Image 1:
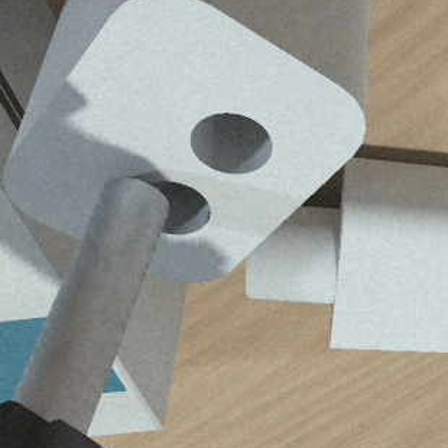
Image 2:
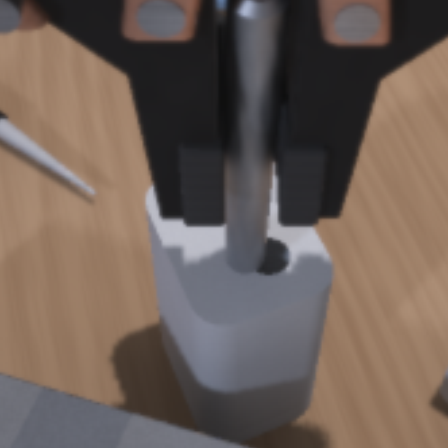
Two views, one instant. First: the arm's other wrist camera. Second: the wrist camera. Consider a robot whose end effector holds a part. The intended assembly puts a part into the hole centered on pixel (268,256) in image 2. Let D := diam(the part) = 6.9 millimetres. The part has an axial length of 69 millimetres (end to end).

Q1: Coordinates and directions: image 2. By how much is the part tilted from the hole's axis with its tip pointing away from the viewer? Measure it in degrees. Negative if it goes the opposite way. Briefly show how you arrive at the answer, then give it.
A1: If it were straight, the part would be seen about 35° from end-on
It's seen about 24° from end-on
Its rear end leans 35 - 24 = 11° toward the viewer, so its tip points away from the viewer
So: 11

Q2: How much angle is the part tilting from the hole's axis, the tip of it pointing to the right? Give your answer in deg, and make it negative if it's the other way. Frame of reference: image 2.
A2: -1

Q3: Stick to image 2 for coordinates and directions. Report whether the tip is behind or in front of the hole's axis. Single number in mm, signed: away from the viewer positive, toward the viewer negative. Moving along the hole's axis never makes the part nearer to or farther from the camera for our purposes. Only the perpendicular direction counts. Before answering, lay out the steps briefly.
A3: Image 2: tip at (244, 258), hole at (268, 256)
Image 1: tip at (139, 191), hole at (172, 208)
Let g be the gap along the axis, d the offset away from image 2's camera, and s the offset to the right in image 2
s ≈ -4.0 mm
In image 2 it looks -0.6 mm out along the axis: 0.57 g + 0.82 d + 0.02 s = -0.6
In image 1 it looks -1.1 mm out along the axis: 0.73 g - 0.46 d + 0.5 s = -1.1
Solving: g = 0.6 mm, d = -1.0 mm
So: -1.0

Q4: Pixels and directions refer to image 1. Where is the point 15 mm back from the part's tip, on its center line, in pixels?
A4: (90, 314)

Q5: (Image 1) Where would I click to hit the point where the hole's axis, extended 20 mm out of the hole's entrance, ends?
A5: (141, 367)

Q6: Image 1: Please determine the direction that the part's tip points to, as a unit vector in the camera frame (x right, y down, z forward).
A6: [0.16, -0.81, 0.57]

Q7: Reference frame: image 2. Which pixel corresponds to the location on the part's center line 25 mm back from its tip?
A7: (248, 189)

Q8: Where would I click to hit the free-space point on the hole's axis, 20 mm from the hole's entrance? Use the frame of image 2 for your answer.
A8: (272, 183)

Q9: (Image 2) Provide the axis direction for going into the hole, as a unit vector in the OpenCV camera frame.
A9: [-0.10, 0.62, 0.77]

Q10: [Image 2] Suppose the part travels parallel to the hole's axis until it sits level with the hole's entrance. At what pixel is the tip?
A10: (244, 260)

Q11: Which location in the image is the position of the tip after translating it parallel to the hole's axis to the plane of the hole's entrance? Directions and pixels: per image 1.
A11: (140, 187)

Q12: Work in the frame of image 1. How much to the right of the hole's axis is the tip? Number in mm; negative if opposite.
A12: -3.5

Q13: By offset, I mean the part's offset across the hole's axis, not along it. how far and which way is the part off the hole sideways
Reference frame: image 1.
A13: 3.5 mm left
